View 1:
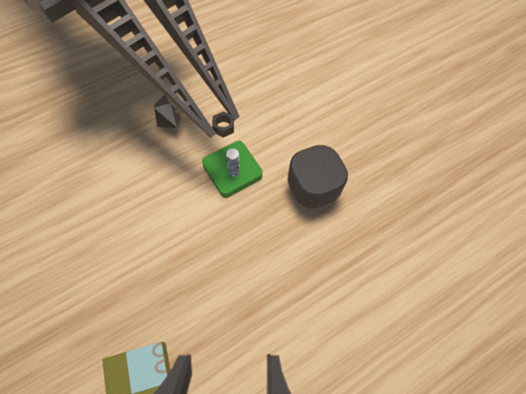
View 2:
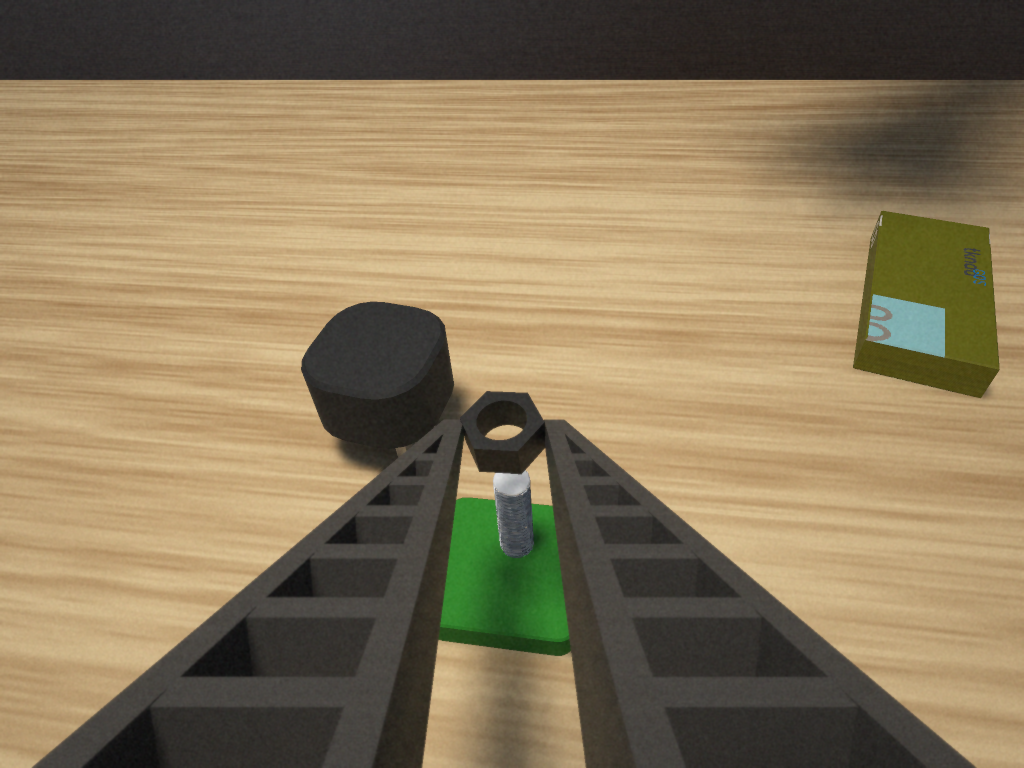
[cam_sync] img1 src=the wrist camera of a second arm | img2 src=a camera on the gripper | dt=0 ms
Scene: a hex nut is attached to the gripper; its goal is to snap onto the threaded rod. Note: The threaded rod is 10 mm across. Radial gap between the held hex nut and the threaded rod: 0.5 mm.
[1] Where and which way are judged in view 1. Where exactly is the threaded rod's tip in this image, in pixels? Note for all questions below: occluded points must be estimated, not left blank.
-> [232, 153]
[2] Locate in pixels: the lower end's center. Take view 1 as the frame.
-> [223, 128]
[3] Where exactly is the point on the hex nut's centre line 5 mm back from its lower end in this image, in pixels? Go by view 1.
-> [223, 123]
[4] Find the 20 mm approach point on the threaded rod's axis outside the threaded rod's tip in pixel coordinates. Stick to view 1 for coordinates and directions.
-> [231, 139]
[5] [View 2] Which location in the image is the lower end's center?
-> [506, 444]
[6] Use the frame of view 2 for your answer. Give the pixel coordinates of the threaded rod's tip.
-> [511, 479]
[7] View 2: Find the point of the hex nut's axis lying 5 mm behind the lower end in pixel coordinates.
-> [503, 430]
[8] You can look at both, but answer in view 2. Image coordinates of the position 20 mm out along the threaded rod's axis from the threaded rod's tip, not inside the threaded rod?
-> [507, 429]
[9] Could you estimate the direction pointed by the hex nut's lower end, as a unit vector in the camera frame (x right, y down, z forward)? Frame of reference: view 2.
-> [0.11, 0.69, 0.72]
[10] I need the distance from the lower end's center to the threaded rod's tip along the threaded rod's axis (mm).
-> 25.4
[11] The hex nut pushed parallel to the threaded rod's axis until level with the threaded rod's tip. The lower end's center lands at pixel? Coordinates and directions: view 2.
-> [511, 508]
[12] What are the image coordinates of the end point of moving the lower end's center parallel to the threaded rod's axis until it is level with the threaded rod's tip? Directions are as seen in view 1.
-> [225, 146]
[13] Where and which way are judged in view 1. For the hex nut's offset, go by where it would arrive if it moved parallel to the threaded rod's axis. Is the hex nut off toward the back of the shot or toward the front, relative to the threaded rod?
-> Toward the back
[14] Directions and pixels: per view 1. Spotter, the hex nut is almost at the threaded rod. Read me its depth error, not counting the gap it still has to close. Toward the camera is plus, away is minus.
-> -7.3 mm
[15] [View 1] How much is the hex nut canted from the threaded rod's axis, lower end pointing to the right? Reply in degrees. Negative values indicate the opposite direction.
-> -2
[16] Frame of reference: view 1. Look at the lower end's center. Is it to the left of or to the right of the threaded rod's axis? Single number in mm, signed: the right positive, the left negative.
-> -4.9
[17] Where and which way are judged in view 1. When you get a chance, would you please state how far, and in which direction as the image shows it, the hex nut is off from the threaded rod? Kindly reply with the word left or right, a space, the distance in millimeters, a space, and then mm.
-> left 4.9 mm
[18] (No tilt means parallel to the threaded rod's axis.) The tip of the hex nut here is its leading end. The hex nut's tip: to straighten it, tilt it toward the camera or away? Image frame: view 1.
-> Away, by 3°.
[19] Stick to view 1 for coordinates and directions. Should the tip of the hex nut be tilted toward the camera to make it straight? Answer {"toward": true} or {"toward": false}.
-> {"toward": false}
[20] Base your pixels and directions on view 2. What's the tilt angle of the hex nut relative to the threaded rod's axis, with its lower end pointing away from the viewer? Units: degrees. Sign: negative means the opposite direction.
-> 1
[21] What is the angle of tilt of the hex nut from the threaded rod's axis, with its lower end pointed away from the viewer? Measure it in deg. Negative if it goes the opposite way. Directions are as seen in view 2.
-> 1
